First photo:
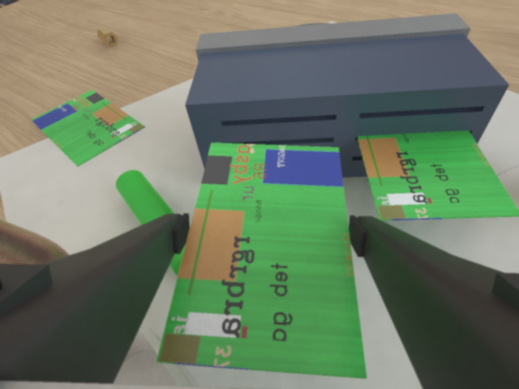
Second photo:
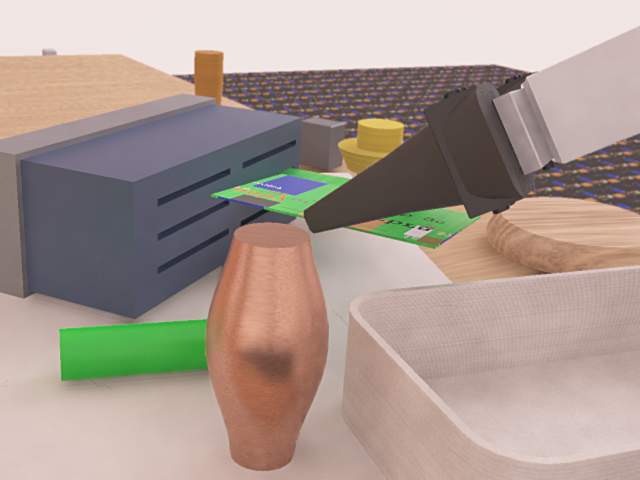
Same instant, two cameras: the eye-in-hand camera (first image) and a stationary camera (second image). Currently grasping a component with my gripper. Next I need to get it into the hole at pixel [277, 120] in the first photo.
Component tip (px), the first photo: [274, 145]
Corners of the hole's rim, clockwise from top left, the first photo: [220, 121], [336, 114], [336, 119], [221, 126]
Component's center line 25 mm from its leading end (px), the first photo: [271, 190]
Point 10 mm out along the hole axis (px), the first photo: [278, 133]
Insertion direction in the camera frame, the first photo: [0.03, -0.75, 0.66]
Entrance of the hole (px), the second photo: [196, 186]
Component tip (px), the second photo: [248, 184]
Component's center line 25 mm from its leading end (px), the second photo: [305, 197]
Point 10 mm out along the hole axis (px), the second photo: [217, 190]
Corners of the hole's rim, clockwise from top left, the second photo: [157, 199], [230, 167], [230, 174], [157, 206]
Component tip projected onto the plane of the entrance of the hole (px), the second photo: [194, 174]
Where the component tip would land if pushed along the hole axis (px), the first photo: [274, 111]
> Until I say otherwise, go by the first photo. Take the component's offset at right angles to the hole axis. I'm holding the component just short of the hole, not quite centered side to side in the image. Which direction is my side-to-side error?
Leftward.
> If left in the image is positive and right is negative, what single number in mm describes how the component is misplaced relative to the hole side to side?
+1.8 mm
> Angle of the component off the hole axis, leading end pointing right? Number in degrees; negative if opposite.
3
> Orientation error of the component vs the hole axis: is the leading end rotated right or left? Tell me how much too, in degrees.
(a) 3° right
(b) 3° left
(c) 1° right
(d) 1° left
a
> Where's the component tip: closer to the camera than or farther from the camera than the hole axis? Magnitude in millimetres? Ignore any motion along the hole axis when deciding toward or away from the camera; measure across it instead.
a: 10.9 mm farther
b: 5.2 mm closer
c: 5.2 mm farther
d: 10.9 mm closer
b
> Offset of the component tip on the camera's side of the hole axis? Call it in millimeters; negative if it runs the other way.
5.2
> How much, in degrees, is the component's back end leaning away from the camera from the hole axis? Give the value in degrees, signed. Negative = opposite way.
1
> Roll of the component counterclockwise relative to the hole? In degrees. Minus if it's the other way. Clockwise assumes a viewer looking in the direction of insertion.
-4
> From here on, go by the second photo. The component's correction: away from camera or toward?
Away from the camera.
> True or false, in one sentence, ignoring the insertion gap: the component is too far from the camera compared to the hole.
False, it is not too far from the camera.
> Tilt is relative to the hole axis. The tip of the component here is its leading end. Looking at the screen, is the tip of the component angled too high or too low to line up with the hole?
Too high
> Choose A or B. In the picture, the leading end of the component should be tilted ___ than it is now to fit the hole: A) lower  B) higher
A
